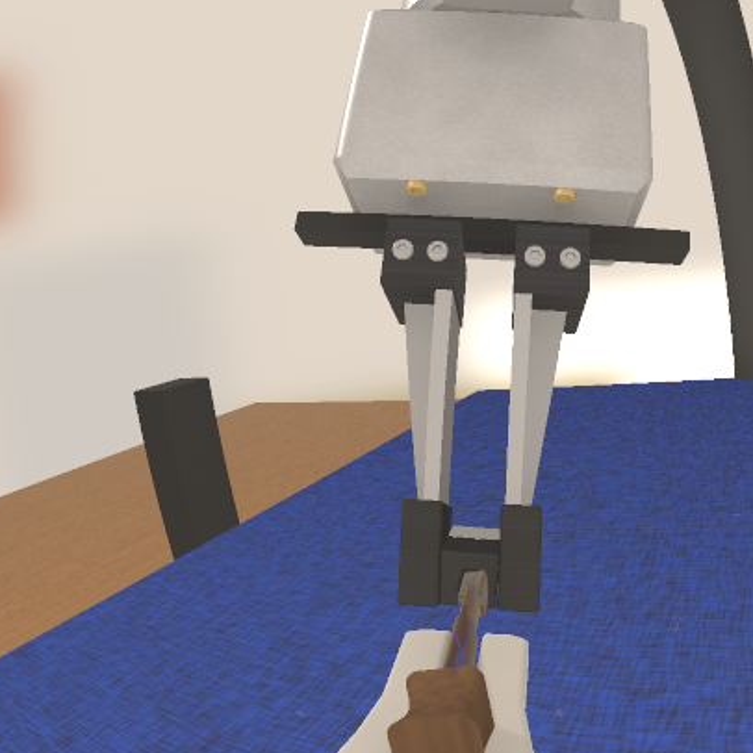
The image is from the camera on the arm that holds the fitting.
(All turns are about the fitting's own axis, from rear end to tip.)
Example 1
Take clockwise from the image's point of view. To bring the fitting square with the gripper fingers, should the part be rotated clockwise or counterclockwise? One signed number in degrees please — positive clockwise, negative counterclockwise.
10

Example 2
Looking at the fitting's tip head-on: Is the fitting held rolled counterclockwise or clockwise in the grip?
Clockwise

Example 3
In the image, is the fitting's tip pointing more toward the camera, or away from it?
Away

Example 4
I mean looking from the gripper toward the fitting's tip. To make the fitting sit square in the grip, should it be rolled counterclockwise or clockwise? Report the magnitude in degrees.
Clockwise, 10 deg
